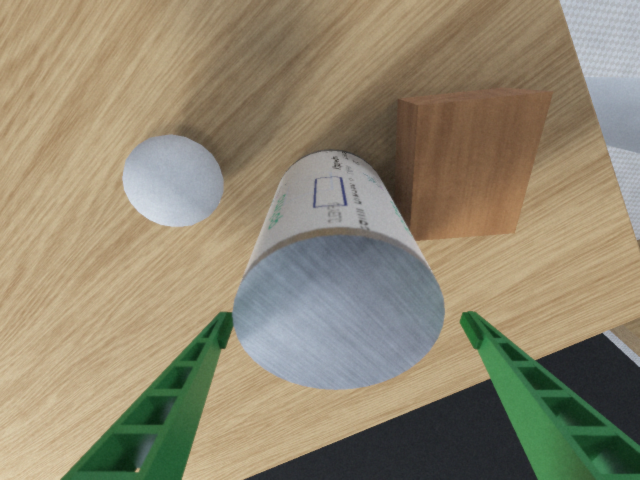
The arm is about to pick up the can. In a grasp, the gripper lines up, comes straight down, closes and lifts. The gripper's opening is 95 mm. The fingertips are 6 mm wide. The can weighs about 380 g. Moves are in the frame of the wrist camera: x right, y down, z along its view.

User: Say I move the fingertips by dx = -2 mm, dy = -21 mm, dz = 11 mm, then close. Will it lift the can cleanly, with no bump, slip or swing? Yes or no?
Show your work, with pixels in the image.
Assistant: Open fingertips: (237, 265) and (444, 264)
Their height above the table: 74 mm
Way in: clear.
The fingers overlap it by 36 mm from their tips.
Width at the pads: 73 mm
Once gripped, the pads press on it head-on.
Weight: about 380 g
Center of mass: (332, 245), 1 mm horizontally from the middle of where it's gripped
The pads can hold that.
Answer: Yes

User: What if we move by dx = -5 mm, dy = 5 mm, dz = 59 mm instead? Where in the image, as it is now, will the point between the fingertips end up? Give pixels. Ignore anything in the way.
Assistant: (330, 299)

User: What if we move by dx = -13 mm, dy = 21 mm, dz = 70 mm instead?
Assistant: (317, 320)
